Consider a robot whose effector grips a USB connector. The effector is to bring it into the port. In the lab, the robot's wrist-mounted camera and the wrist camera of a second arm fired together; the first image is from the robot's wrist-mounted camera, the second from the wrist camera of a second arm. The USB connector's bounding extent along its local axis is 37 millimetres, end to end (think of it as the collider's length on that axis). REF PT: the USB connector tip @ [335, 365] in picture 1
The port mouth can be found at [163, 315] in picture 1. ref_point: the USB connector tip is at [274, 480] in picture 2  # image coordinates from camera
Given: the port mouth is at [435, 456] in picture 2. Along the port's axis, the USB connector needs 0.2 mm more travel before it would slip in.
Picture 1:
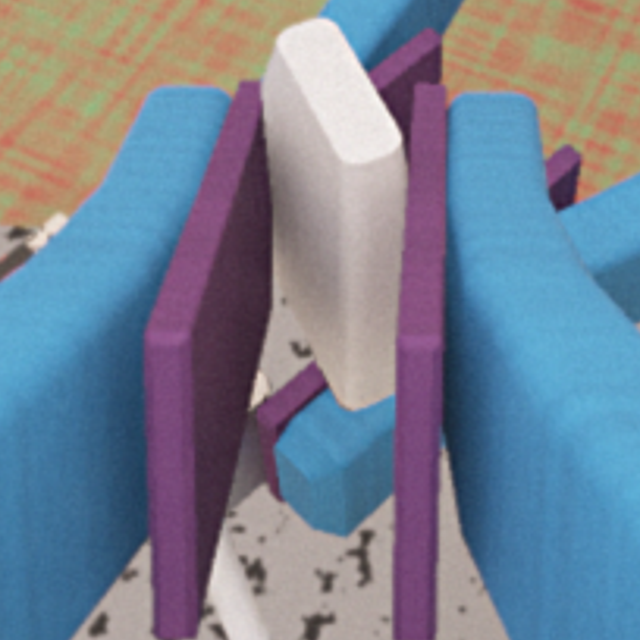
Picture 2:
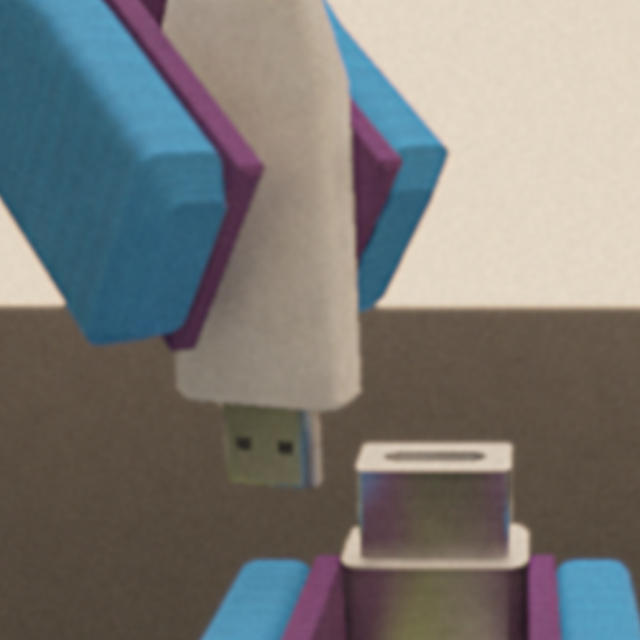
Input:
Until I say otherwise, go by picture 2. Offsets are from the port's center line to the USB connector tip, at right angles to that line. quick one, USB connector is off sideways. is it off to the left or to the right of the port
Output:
to the left

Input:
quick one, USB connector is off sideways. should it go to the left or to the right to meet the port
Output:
to the right

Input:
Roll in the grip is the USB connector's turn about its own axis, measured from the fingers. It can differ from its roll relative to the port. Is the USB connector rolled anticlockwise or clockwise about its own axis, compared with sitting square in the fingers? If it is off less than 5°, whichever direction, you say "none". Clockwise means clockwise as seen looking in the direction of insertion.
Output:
anticlockwise

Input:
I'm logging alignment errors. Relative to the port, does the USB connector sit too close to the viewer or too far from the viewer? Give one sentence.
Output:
It sits too close to the viewer.

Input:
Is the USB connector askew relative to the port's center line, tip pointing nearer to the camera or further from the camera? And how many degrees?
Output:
0°

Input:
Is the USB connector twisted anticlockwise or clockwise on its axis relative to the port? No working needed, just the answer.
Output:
clockwise

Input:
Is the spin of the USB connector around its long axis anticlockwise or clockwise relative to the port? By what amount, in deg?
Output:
clockwise, 17°

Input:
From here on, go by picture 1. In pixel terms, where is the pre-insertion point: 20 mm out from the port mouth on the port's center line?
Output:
[141, 178]

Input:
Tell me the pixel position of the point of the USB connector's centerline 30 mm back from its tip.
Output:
[337, 153]

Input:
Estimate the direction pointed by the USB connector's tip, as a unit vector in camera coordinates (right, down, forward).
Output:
[-0.06, 0.64, 0.77]

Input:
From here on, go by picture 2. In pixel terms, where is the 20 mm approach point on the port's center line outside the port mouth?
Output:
[430, 221]

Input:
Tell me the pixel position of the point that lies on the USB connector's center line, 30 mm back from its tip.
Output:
[250, 96]

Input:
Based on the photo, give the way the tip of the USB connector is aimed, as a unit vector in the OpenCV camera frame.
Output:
[0.00, 0.95, 0.31]

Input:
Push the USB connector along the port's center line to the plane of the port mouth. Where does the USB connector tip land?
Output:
[274, 482]

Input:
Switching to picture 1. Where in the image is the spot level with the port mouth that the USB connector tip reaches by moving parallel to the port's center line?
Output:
[335, 366]
